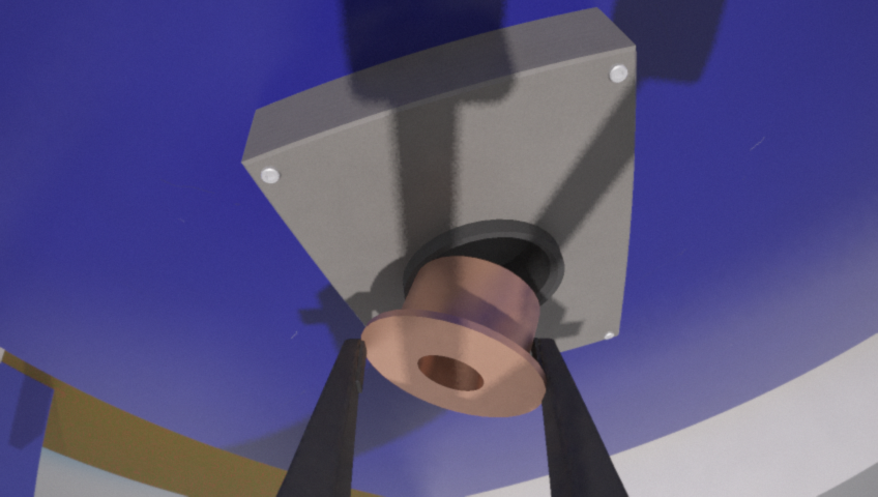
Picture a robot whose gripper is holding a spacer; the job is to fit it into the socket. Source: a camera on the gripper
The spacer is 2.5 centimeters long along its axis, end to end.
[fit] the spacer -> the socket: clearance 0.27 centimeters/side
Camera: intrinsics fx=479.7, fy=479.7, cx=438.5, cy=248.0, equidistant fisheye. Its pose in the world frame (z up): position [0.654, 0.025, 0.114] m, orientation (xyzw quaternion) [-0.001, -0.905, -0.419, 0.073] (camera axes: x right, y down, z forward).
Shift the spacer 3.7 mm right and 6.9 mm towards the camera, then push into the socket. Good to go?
Not yet. That move goes the wrong way. Swing the spacer's tail end 25° right and 6° away from the camera, pivoting on its leading end. Shift the spacer 3.7 mm right and 6.9 mm away from the camera. Then push it straight in.
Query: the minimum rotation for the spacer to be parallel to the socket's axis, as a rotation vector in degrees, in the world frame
[1, -26, 0]
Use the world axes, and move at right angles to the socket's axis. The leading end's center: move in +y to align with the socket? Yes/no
yes
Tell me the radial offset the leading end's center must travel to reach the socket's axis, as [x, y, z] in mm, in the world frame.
[-5.4, 5.8, 0.0]
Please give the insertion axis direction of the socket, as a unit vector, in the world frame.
[0.00, 0.00, -1.00]
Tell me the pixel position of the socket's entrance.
(486, 287)
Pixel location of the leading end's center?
(476, 300)
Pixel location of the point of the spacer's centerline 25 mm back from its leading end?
(450, 373)
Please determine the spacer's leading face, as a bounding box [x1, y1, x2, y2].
[415, 256, 540, 337]
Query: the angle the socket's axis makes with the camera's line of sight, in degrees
56°
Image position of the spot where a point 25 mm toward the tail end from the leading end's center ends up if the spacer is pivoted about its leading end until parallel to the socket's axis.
(492, 377)
